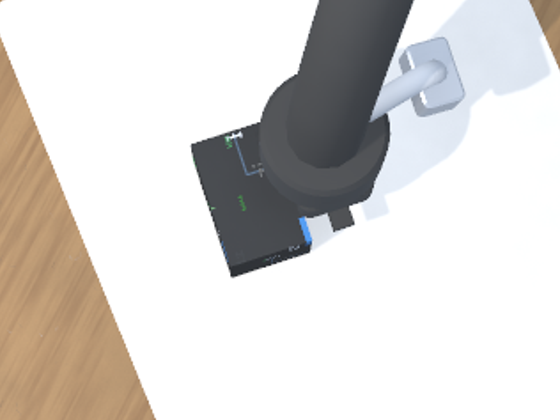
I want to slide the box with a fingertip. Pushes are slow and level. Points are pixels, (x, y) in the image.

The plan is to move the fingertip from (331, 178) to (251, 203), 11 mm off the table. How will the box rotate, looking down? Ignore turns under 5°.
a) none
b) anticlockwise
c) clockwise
a
